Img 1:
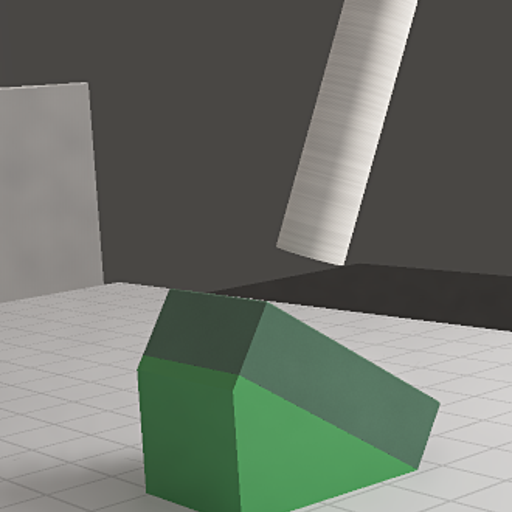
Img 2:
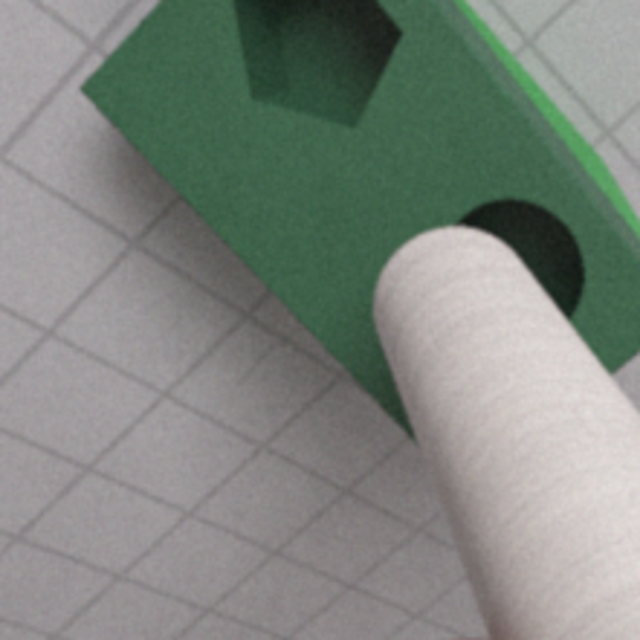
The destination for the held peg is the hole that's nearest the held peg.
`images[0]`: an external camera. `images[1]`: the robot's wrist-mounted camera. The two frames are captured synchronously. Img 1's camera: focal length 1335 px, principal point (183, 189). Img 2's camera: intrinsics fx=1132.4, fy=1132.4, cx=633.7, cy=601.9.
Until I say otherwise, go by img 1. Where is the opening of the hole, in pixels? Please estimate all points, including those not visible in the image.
(282, 325)

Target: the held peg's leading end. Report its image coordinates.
(309, 255)

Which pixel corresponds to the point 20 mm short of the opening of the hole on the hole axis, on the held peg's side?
(301, 274)

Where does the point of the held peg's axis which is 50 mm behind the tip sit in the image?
(345, 126)

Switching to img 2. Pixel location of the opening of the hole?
(512, 274)

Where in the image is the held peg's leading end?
(455, 309)

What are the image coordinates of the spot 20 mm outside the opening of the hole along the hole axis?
(503, 299)

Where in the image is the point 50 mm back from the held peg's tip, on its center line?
(526, 436)

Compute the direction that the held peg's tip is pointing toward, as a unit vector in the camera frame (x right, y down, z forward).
[-0.30, -0.53, 0.79]

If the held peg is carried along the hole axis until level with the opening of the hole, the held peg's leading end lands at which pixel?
(475, 270)

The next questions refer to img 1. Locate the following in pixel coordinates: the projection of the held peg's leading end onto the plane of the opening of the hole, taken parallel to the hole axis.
(282, 328)

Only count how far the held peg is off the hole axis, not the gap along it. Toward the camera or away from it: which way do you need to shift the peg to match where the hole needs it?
Toward

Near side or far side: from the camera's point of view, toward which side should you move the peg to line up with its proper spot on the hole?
Near side

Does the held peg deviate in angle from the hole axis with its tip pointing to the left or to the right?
Right

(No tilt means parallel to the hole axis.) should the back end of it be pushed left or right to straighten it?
right

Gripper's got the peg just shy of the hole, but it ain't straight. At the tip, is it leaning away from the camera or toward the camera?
Away

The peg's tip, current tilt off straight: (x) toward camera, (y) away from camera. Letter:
y

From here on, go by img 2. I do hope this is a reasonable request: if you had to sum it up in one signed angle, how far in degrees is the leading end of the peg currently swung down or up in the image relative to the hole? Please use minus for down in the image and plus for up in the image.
+5°
